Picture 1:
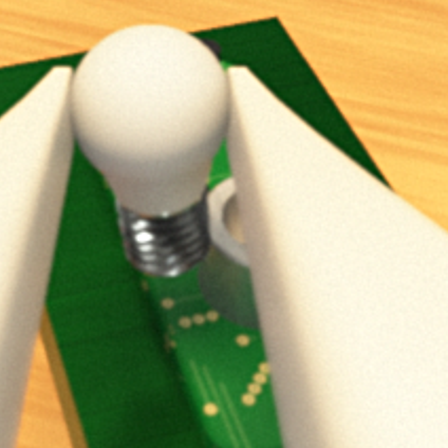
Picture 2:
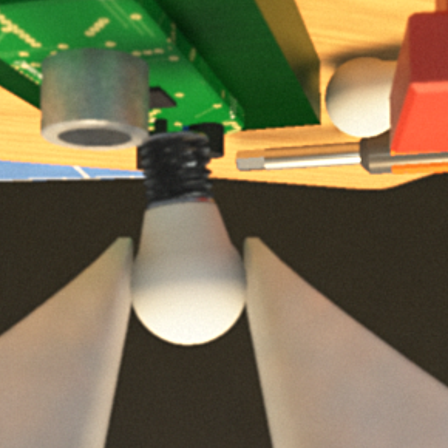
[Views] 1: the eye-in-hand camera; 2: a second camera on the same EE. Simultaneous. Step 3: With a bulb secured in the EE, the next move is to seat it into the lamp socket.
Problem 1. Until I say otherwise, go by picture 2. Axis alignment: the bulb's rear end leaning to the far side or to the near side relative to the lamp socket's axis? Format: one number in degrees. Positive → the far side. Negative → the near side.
0
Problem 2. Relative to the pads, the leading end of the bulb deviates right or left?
left
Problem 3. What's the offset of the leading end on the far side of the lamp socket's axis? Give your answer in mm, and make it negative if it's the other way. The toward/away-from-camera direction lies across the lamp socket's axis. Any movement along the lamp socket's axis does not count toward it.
-8.7
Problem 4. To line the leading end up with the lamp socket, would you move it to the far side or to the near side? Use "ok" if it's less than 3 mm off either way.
far side
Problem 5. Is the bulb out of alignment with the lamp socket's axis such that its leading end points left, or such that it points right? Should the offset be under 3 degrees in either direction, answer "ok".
left
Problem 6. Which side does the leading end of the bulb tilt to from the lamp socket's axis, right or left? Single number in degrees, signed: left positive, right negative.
6
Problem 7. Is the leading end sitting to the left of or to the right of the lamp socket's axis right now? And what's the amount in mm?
right, 13.7 mm
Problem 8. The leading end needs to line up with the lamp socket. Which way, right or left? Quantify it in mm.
left, 13.7 mm
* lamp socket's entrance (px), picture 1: (268, 216)
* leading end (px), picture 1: (168, 245)
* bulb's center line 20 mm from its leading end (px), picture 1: (153, 134)
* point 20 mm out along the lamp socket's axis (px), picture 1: (279, 108)
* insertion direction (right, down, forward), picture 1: [0.00, 0.77, 0.63]
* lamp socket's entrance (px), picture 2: (94, 137)
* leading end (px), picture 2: (173, 139)
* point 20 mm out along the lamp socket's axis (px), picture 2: (93, 248)
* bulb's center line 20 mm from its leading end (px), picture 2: (185, 256)
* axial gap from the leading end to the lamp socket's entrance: 2.4 mm
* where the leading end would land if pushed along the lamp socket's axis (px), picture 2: (173, 126)
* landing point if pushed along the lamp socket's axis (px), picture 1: (168, 257)
